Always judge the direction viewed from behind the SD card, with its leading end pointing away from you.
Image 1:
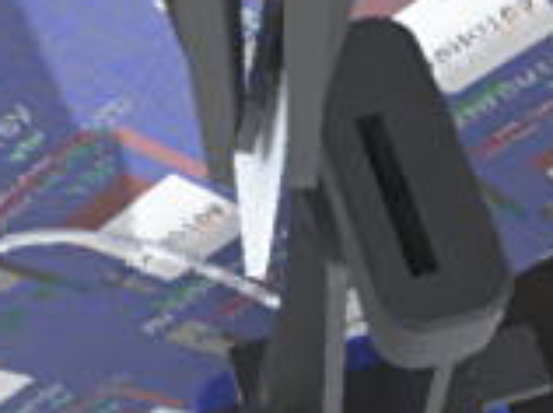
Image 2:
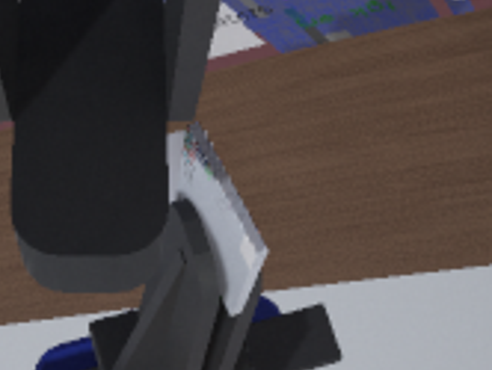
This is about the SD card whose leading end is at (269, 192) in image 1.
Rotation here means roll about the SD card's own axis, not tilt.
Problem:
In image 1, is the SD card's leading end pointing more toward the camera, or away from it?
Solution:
Away

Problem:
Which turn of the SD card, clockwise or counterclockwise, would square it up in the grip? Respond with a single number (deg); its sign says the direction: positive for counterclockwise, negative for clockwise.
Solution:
8
